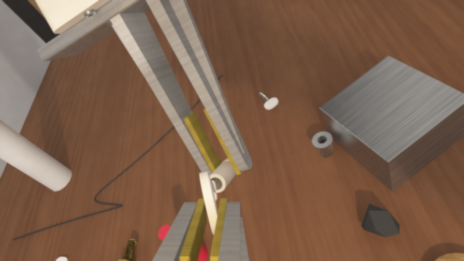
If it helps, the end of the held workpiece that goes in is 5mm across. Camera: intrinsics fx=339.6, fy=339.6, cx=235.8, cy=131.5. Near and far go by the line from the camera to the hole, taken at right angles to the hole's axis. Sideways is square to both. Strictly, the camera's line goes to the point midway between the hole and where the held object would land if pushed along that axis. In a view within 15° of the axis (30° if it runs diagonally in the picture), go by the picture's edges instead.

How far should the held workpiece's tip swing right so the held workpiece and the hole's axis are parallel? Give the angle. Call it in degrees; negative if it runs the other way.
8

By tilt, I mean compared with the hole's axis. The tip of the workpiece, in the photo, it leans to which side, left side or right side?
left

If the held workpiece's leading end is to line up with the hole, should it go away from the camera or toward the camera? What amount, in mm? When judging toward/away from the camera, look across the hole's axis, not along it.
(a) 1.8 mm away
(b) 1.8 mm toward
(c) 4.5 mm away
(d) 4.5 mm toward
b

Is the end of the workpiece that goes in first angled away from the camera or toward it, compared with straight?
away

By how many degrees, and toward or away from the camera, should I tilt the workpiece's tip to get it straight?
24 degrees, toward the camera.
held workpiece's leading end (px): x=209, y=185
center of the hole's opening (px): x=215, y=183
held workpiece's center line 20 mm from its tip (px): x=210, y=195
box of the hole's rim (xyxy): [209, 177, 222, 190]
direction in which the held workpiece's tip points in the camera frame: [-0.09, -0.04, 1.00]
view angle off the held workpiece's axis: 11°
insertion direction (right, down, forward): [0.28, -0.25, 0.93]
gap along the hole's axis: 1.1 mm
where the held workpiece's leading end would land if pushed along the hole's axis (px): x=210, y=184
